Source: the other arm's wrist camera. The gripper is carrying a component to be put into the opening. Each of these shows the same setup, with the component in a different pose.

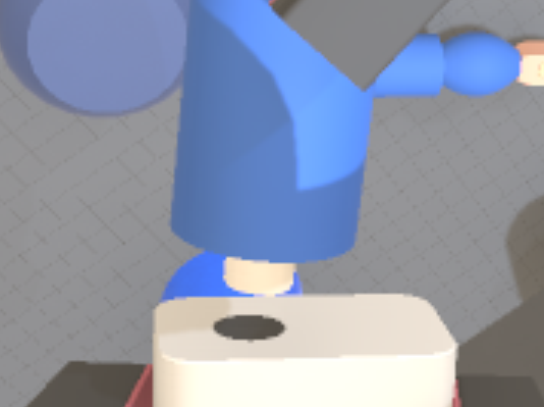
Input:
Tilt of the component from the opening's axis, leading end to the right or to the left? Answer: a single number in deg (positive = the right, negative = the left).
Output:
-4
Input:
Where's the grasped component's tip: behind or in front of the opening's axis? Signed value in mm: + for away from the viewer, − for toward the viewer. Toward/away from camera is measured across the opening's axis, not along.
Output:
-2.5
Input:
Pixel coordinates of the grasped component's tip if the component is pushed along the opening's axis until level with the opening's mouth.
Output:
x=256, y=335
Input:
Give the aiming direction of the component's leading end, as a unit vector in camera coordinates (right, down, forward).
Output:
[-0.13, 0.96, 0.24]

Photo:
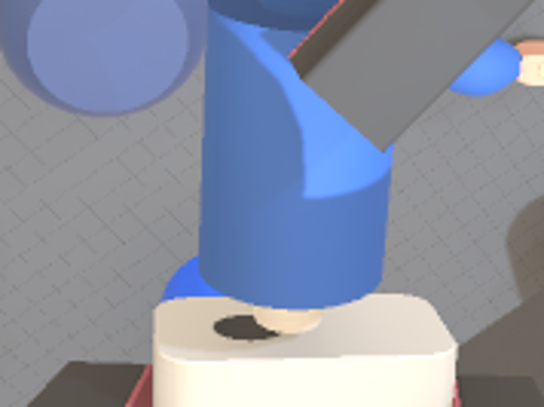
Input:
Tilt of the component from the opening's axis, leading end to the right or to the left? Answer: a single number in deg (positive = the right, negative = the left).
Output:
-1
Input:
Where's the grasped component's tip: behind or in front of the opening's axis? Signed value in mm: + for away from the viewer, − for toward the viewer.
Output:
-2.2
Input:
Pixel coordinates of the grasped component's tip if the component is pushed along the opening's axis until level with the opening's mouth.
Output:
x=287, y=335
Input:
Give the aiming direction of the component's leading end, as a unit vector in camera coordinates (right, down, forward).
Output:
[-0.09, 0.94, 0.34]
